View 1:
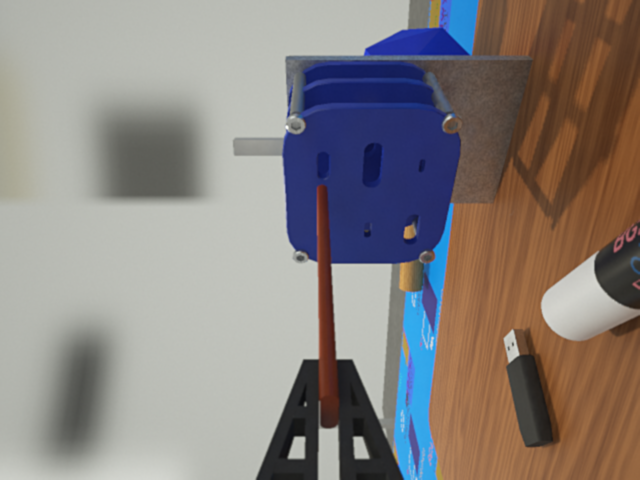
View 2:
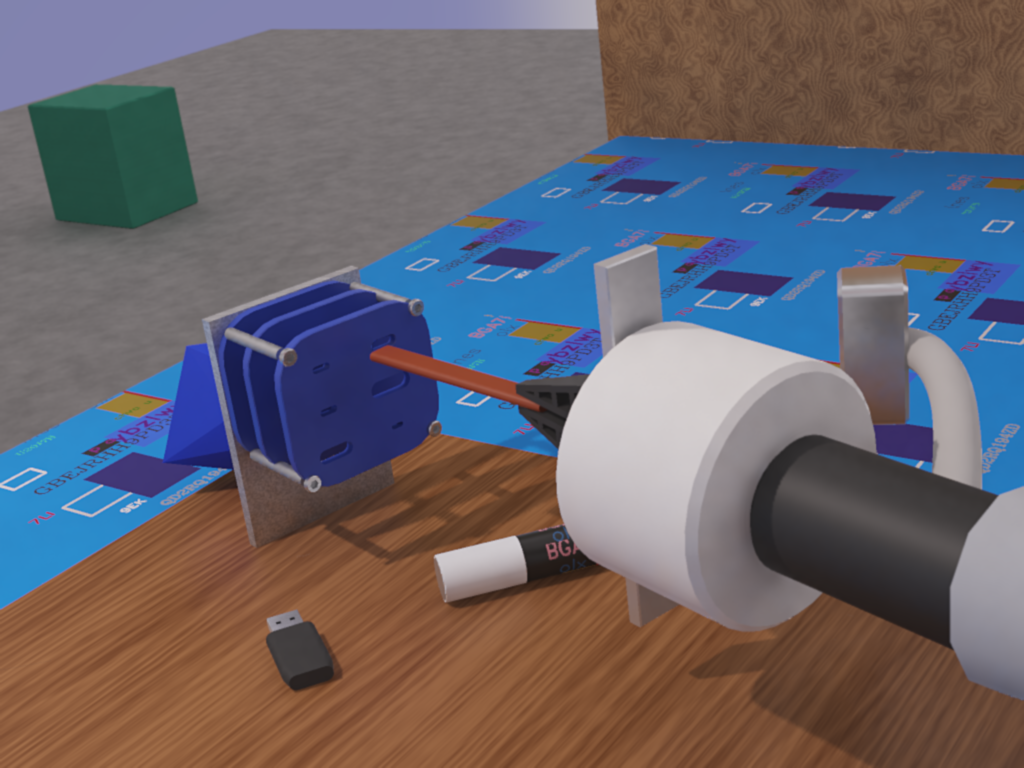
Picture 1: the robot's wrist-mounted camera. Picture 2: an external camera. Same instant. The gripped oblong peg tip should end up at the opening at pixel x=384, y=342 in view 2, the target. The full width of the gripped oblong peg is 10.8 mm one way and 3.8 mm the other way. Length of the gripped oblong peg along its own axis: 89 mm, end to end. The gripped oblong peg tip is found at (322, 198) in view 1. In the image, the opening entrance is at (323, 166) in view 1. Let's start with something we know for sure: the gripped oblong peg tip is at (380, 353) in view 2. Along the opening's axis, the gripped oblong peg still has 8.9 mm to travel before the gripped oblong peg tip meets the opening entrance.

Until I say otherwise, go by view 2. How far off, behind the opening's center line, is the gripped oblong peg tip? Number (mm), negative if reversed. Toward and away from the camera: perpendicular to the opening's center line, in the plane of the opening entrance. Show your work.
View 2: tip at (380, 353), opening at (384, 342)
View 1: tip at (322, 198), opening at (323, 166)
Let g be the gap along the axis, d the offset away from view 2's camera, and s the offset downward in view 2
s ≈ 4.2 mm
In view 2 it looks 0.1 mm out along the axis: 0.62 g + 0.79 d = 0.1
In view 1 it looks 11.4 mm out along the axis: 0.51 g - 0.69 d + 0.51 s = 11.4
Solving: g = 8.9 mm, d = -6.8 mm
=> -6.8

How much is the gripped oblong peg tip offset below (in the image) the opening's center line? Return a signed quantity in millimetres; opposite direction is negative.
4.2

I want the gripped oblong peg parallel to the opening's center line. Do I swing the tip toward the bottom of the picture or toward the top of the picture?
Up

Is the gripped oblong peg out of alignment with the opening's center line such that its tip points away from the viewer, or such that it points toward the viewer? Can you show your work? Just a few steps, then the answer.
If it were straight, the gripped oblong peg would be seen about 38° from end-on
It's seen about 43° from end-on
Its rear end leans 43 - 38 = 5° away from the viewer, so its tip points toward the viewer
=> Toward
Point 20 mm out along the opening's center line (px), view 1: (324, 196)
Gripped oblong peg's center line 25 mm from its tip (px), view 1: (323, 236)
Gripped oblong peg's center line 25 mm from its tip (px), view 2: (424, 366)
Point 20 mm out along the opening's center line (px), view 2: (414, 354)
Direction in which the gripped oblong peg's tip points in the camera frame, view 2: [-0.71, -0.21, 0.67]
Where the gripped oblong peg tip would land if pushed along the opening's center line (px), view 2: (367, 348)
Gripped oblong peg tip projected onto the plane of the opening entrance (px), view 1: (322, 184)

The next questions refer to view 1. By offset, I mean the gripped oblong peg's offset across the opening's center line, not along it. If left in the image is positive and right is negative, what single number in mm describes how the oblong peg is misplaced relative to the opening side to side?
+0.7 mm

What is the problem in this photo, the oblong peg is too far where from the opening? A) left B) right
A
